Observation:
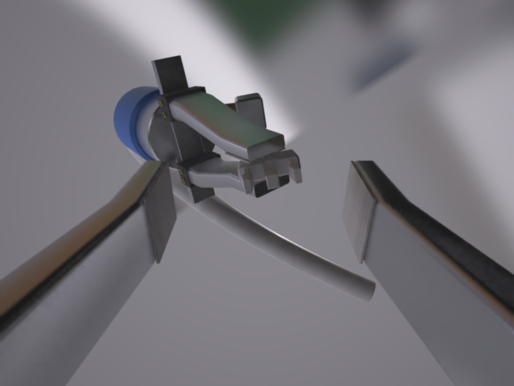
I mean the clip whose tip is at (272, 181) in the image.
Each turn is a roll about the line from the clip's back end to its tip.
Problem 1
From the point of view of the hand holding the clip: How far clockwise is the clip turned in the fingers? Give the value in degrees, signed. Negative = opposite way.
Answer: 2
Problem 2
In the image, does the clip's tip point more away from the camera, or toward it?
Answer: toward
